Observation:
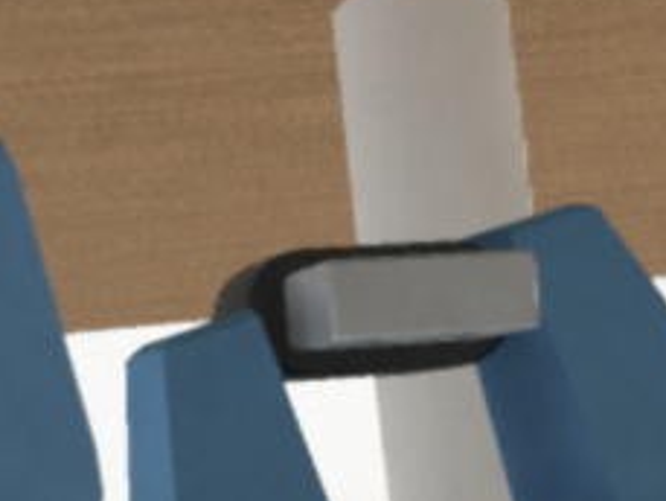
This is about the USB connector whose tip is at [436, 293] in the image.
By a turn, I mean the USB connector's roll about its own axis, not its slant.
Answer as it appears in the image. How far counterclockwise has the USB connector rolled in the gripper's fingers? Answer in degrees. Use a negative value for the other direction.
-15
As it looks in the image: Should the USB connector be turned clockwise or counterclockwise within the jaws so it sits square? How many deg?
Counterclockwise, 15 degrees
